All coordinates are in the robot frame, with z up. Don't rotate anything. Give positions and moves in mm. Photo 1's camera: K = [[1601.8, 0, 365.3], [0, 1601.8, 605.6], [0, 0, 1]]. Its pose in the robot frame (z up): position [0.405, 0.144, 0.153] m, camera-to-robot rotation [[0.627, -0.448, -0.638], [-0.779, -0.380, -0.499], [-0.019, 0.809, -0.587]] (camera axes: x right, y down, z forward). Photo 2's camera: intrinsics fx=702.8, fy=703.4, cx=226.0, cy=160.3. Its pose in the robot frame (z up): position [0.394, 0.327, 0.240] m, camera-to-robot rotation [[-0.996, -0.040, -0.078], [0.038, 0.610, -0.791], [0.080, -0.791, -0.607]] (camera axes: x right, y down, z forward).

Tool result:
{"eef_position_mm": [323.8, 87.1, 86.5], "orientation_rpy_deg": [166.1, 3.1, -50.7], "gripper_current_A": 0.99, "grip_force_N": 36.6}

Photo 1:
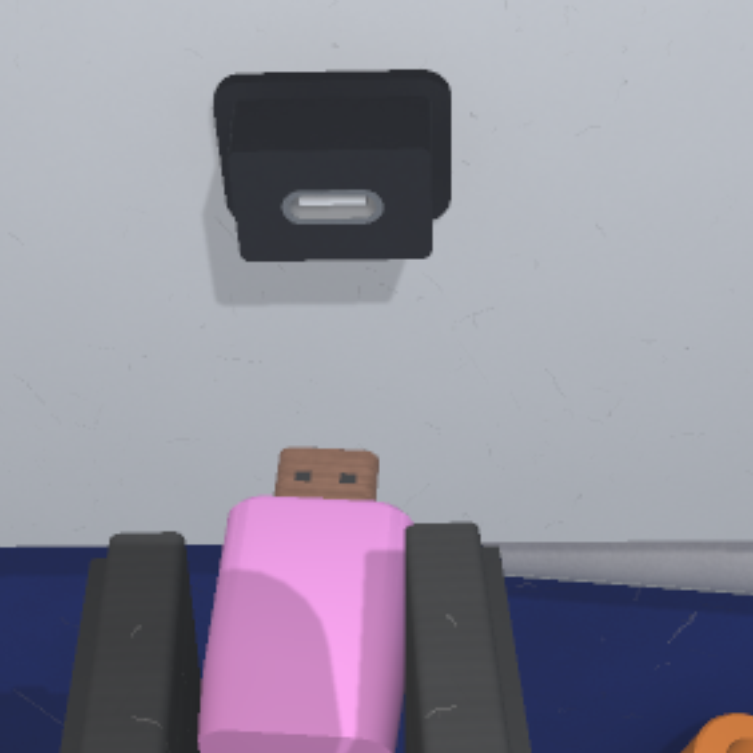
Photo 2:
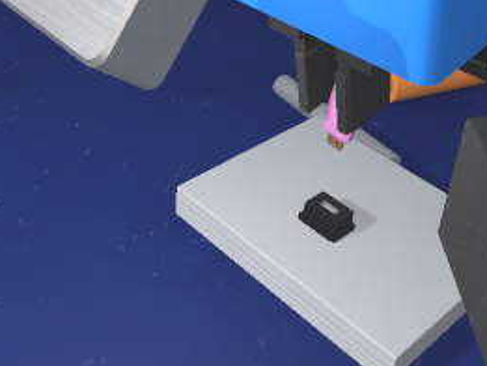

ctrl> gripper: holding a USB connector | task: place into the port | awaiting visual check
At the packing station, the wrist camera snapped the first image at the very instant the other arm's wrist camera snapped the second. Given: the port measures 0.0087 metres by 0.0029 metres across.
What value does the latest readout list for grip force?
36.6 N
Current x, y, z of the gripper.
[323.8, 87.1, 86.5]
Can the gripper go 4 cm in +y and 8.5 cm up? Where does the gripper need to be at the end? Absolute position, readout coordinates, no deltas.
[323.8, 127.1, 171.5]
